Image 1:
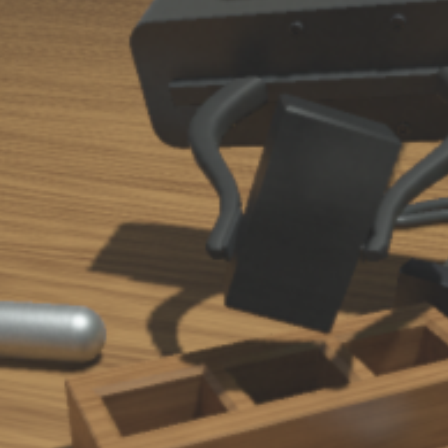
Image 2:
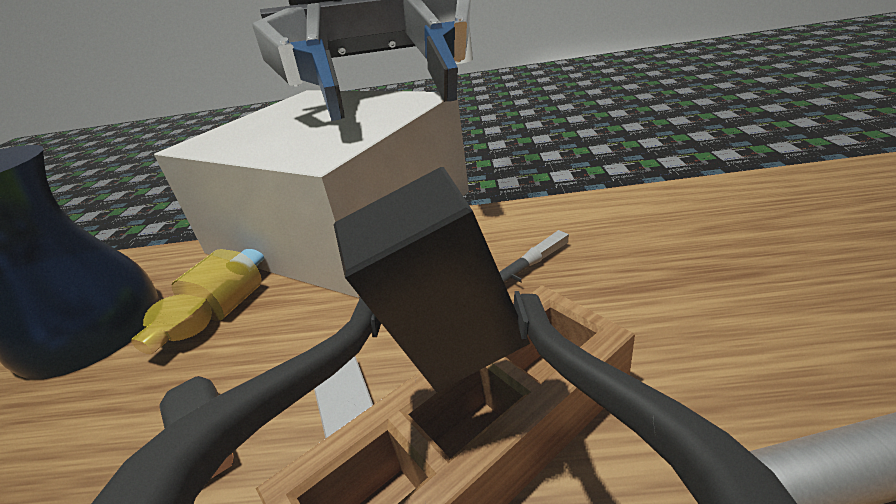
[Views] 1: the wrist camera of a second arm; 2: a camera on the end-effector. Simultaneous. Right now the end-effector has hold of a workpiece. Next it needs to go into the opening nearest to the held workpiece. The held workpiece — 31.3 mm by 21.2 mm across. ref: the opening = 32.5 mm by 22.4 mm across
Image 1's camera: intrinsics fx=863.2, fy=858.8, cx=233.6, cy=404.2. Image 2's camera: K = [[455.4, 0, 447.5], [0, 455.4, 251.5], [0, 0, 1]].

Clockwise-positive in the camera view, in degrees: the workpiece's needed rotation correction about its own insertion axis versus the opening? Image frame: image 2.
-23°

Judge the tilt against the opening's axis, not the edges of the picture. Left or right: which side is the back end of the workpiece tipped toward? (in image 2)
Left

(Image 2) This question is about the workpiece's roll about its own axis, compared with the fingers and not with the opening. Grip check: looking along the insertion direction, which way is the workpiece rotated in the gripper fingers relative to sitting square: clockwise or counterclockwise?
Counterclockwise

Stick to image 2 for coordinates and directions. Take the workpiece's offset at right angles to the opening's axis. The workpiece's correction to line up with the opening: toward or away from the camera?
Toward

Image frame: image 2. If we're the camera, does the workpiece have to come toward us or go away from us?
toward us

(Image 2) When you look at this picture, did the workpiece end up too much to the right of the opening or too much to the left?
right

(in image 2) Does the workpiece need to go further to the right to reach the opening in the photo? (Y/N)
N

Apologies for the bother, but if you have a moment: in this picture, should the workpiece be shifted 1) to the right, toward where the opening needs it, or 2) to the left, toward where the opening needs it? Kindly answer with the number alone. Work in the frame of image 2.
2

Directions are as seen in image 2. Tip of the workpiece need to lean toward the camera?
Yes
